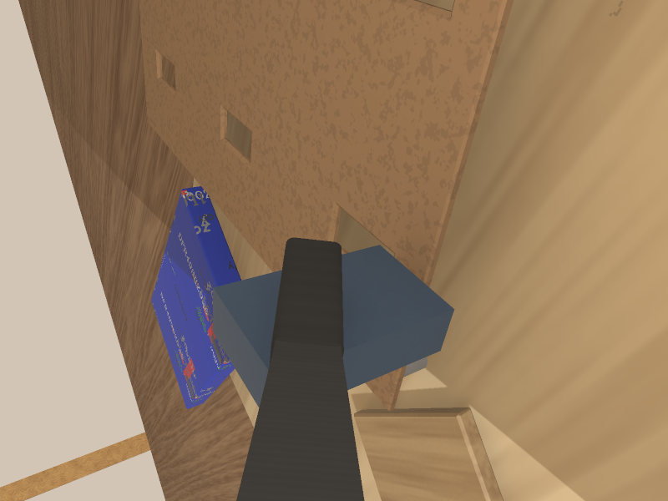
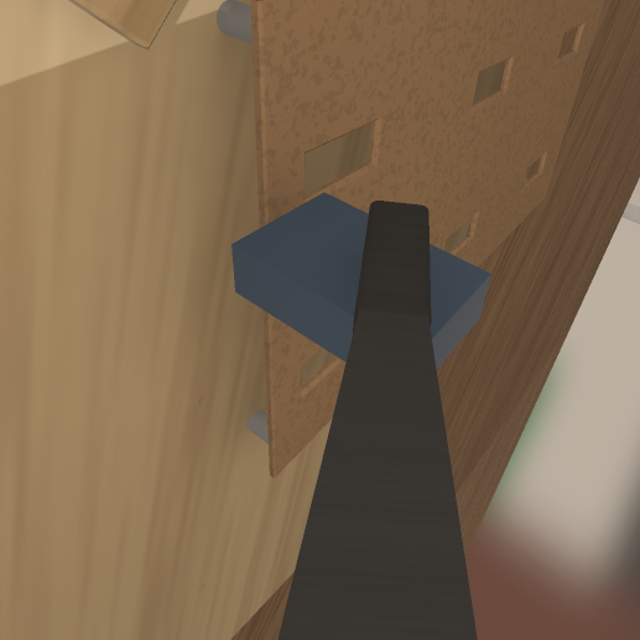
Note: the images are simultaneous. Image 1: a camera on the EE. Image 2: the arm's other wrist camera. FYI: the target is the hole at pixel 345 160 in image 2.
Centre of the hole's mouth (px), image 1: (358, 248)
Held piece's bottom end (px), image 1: (408, 295)
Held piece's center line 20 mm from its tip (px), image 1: (304, 330)
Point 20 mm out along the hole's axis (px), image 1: (268, 271)
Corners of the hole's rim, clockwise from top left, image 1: (335, 206), (391, 254), (382, 292), (330, 242)
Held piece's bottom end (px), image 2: (282, 239)
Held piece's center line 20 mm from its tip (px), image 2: (389, 298)
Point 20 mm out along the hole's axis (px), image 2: (440, 203)
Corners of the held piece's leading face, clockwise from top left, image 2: (231, 244), (324, 192), (322, 235), (235, 292)
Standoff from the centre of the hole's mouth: 5 mm
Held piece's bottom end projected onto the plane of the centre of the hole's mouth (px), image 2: (260, 227)
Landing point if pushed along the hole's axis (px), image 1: (429, 288)

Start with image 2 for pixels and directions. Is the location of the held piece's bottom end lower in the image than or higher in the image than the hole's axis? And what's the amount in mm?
16 mm lower

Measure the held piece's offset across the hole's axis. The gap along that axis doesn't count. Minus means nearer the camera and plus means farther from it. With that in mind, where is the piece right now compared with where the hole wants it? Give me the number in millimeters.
-13 mm

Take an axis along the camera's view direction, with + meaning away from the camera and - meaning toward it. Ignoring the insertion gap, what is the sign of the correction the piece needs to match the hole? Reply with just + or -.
+
